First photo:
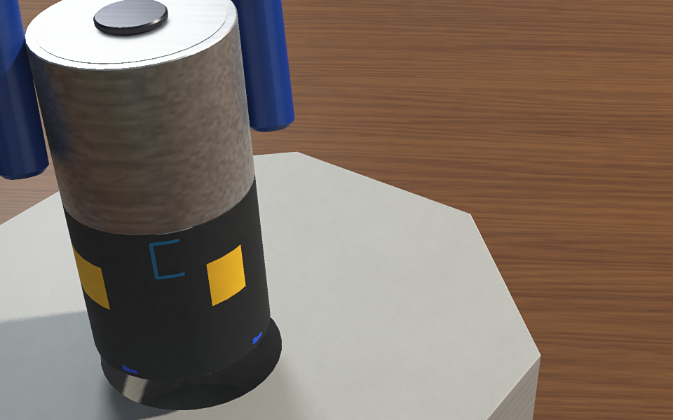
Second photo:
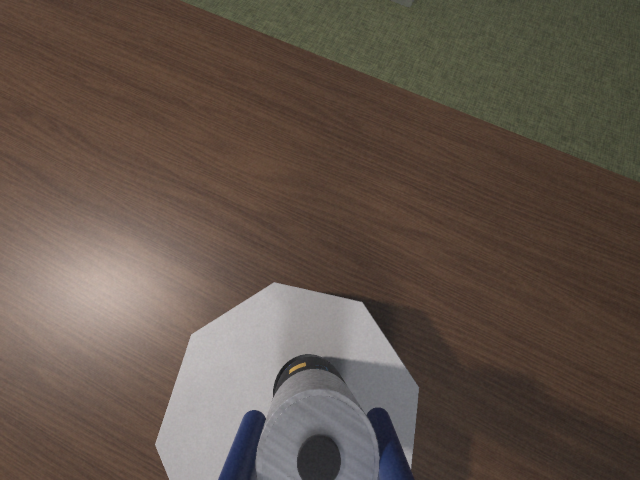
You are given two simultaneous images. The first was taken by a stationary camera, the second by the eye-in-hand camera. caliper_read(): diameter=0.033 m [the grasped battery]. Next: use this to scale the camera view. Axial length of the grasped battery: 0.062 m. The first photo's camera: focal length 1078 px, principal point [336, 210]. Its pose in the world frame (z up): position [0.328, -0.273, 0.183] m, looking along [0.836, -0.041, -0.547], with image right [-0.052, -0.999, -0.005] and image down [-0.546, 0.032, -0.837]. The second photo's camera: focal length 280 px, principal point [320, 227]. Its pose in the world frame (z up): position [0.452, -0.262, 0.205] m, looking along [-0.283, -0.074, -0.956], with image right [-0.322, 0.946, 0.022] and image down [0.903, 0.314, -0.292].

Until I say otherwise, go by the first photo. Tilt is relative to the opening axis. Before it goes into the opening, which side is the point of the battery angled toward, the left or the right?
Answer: It's angled toward the right.

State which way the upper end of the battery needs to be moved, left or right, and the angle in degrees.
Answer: Right, 2.7 degrees

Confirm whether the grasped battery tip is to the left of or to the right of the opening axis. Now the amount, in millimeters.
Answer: Left, 1 mm

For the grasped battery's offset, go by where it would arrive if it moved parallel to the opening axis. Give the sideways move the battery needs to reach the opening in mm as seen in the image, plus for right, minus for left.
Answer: +1 mm

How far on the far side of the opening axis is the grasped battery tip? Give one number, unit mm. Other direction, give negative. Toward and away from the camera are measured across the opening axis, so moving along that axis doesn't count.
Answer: -1

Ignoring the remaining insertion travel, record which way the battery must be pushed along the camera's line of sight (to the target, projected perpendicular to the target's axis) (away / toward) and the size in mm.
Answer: Away, 1 mm

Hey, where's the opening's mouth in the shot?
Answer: [191, 347]

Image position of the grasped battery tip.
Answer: [182, 321]

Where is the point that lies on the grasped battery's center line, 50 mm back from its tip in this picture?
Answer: [142, 83]

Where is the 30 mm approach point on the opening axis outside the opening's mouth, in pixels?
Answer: [178, 216]

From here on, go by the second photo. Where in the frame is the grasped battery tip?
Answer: [310, 394]

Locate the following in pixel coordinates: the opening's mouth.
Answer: [307, 391]

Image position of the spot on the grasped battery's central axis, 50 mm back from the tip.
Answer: [316, 441]

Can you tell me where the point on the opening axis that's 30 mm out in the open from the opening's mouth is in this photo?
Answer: [306, 412]

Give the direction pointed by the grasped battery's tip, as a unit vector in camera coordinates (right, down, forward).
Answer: [-0.07, 0.29, 0.95]

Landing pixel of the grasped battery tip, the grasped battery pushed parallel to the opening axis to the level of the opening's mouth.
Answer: [310, 390]

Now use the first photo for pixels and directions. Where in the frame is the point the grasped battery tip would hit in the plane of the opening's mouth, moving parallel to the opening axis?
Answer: [185, 350]

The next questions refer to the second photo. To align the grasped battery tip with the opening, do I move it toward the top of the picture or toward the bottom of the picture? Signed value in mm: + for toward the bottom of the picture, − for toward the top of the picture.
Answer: 1
